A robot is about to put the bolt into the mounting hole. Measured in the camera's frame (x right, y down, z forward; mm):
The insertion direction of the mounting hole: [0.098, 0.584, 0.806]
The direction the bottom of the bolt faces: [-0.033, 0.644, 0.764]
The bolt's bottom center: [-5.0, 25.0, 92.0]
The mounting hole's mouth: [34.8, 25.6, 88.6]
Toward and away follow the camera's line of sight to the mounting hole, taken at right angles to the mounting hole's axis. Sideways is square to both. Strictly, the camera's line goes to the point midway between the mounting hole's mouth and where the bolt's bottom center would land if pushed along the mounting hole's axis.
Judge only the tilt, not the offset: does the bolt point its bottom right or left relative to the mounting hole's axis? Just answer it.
Left
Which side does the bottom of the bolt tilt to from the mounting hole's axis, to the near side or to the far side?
Near side
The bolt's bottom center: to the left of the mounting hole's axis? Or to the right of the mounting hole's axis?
Left
